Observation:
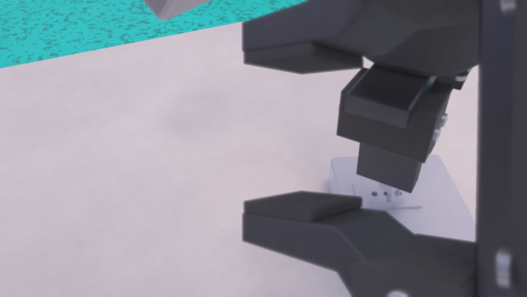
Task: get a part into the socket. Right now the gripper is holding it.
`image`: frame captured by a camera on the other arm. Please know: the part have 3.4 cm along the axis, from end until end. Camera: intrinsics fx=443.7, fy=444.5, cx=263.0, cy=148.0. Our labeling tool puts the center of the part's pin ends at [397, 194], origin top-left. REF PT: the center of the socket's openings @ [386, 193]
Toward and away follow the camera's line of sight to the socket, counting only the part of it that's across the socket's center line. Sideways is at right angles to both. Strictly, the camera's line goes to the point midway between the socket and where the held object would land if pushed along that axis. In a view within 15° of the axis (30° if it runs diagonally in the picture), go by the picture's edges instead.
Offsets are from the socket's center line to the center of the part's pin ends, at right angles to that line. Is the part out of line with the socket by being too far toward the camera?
Yes

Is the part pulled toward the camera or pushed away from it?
pulled

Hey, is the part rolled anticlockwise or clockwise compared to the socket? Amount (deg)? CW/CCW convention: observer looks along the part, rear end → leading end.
36 degrees anticlockwise

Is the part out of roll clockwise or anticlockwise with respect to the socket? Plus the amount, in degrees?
36 degrees anticlockwise

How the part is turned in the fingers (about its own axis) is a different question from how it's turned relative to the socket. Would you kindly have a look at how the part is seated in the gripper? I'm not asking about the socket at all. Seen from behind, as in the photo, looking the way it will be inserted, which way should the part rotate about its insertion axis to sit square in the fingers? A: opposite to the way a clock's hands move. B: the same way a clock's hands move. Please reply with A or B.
A

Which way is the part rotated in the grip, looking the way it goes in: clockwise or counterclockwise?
clockwise
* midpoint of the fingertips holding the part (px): [397, 158]
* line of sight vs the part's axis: 46 degrees
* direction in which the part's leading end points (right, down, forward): [0.12, 0.78, 0.61]
